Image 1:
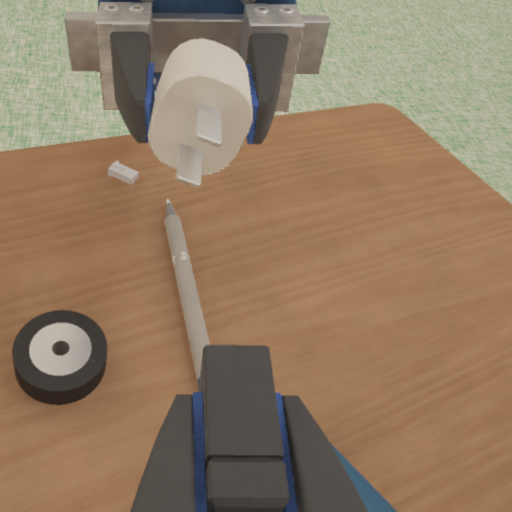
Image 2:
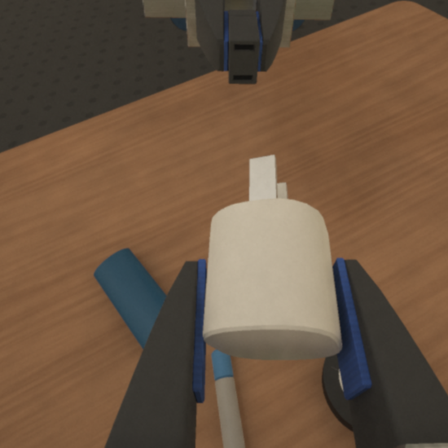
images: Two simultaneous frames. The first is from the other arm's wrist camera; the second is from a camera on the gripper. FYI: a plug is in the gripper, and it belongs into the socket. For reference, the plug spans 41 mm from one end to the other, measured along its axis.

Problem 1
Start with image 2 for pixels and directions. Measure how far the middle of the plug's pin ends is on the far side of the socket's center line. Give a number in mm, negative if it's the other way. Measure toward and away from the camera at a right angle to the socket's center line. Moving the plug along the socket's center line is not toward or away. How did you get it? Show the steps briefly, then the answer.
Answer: Image 2: tip at (269, 171), socket at (243, 63)
Image 1: tip at (197, 162), socket at (231, 371)
Let g be the gap along the axis, d the offset away from image 2's camera, and s the offset to the right in image 2
s ≈ 4.9 mm
In image 2 it looks 27.8 mm out along the axis: 0.54 g + 0.84 d - 0.03 s = 27.8
In image 1 it looks 49.4 mm out along the axis: 0.89 g - 0.45 d + 0.12 s = 49.4
Solving: g = 54.1 mm, d = -1.5 mm
Answer: -1.5

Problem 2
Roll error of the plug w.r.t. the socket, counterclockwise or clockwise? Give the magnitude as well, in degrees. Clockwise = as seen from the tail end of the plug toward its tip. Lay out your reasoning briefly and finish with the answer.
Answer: Across its tip, its midline runs from (257, 173) to (281, 169)
Matched to the socket, that would run from (257, 171) to (281, 172)
So it's rolled about 20° counterclockwise
Answer: counterclockwise, 20 degrees

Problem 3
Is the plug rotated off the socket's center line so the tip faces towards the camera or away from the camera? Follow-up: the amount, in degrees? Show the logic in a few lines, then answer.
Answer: If it were straight, the plug would be seen about 49° from end-on
It's seen about 55° from end-on
Its tail end leans 55 - 49 = 6° away from the camera, so its tip points towards the camera
Answer: towards, 6 degrees

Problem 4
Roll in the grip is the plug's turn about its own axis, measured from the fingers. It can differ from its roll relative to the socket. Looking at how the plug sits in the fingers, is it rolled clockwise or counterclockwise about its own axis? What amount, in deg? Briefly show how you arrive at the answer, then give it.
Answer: Across its tip, its midline runs from (257, 173) to (281, 169)
Square in the fingers, that would run from (257, 171) to (281, 172)
So it's rolled about 20° counterclockwise
Answer: counterclockwise, 20 degrees
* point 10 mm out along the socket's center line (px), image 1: (227, 323)
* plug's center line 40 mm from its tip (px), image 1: (200, 90)
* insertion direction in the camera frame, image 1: [-0.01, 0.75, -0.66]
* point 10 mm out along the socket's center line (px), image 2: (244, 79)
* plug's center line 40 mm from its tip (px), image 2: (273, 339)
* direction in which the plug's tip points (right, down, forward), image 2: [0.03, -0.80, 0.61]
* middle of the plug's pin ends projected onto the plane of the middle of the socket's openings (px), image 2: (256, 58)
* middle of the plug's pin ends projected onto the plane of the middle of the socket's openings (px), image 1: (205, 364)

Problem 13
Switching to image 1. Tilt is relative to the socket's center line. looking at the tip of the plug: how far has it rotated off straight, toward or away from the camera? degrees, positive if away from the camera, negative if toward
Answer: -7°

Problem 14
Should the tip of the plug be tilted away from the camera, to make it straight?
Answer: Yes
